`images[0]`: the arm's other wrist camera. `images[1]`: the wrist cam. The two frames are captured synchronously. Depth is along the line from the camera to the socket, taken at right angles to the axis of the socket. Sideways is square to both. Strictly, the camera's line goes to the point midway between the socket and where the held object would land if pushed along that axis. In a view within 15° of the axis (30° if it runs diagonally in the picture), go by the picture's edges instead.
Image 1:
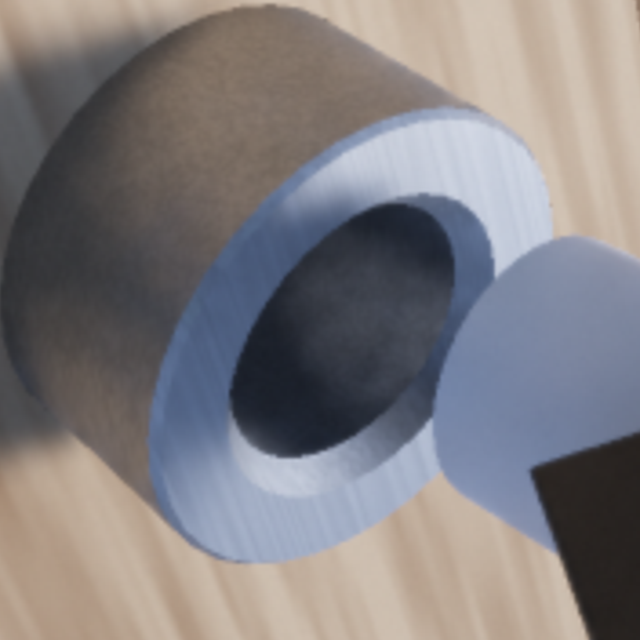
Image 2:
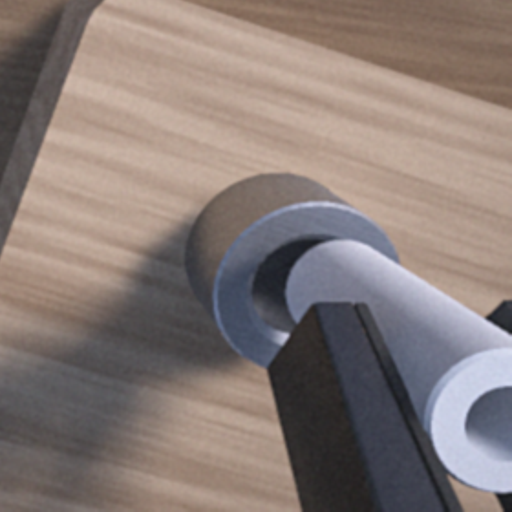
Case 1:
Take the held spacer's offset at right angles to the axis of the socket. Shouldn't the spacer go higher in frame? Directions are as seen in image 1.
No
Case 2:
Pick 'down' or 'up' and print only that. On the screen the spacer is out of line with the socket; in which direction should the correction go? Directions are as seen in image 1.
down
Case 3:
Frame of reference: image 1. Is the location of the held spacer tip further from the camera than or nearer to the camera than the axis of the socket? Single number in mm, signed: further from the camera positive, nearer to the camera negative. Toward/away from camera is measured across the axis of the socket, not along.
0.4
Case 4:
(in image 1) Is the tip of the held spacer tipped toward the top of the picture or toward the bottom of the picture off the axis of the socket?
Down
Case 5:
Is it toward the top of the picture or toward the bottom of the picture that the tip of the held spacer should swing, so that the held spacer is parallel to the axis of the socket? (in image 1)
Up
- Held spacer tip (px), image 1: (536, 370)
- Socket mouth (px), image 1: (364, 348)
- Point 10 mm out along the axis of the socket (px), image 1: (537, 478)
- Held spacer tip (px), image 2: (340, 291)
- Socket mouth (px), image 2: (309, 292)
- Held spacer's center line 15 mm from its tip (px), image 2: (413, 349)
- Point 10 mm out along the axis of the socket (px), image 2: (350, 333)
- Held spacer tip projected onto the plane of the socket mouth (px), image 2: (311, 265)
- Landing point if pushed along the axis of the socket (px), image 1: (415, 286)
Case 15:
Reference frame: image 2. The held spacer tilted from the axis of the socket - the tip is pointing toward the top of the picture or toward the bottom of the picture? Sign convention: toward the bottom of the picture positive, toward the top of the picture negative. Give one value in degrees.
2
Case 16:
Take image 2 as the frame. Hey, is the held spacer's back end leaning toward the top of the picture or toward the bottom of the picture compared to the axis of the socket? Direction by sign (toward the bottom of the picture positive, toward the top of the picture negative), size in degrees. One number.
-2
